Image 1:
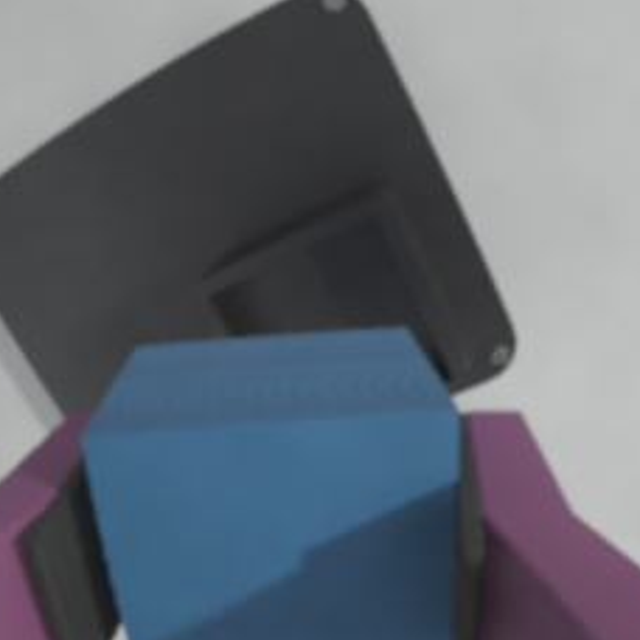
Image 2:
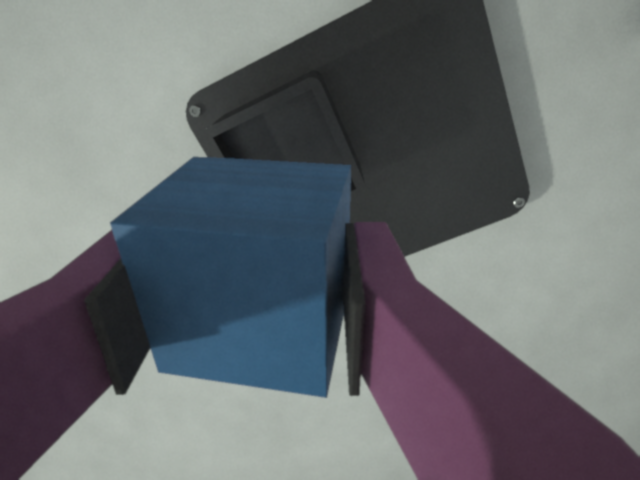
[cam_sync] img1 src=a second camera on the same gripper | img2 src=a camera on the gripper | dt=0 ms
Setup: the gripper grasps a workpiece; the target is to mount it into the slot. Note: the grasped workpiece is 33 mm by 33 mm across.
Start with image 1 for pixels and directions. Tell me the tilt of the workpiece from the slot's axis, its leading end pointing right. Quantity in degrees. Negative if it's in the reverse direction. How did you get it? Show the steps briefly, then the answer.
Leading end at [280, 460]
20 mm back along its center line: [282, 539]
If it were straight, that would be at [252, 553]
The difference has a component of 25.4 px right
At about 9.5 px/mm, that's 25.4 / 9.5 = 2.7 mm
Its tail end leans asin(2.7 / 20) = 8° that way, so its leading end points left
=> -8
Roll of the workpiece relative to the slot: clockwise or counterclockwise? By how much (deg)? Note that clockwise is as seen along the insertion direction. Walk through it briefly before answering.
Across its leading end, its midline runs from [155, 469] to [407, 450]
Matched to the slot, that would run from [173, 515] to [394, 401]
So it's rolled about 25° clockwise
=> 25° clockwise
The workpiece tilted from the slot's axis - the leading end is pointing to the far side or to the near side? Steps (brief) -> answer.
Leading end at [280, 460]
20 mm back along its center line: [282, 539]
If it were straight, that would be at [252, 553]
The difference has a component of 19.8 px to the near side
At about 7.52 px/mm, that's 19.8 / 7.52 = 2.6 mm
Its tail end leans asin(2.6 / 20) = 7° that way, so its leading end points to the far side
=> Far side
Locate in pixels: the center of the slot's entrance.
[331, 337]
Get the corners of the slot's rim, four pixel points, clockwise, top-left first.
[207, 296], [375, 214], [454, 379], [294, 446]
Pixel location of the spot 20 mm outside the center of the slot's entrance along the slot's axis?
[319, 379]
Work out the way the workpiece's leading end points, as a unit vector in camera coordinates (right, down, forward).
[-0.16, -0.39, 0.91]
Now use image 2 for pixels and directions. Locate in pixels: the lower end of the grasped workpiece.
[275, 230]
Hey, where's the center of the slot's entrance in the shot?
[286, 163]
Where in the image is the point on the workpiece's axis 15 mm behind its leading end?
[254, 269]
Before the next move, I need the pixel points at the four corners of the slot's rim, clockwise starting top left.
[212, 137], [311, 88], [356, 189], [264, 228]
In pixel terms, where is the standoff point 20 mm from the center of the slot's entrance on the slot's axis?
[279, 184]
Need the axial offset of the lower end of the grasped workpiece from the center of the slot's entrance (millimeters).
48.2
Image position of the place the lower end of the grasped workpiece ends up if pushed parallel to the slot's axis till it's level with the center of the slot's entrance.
[292, 167]
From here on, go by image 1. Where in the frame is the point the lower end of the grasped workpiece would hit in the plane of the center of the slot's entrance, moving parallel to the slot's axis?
[320, 332]
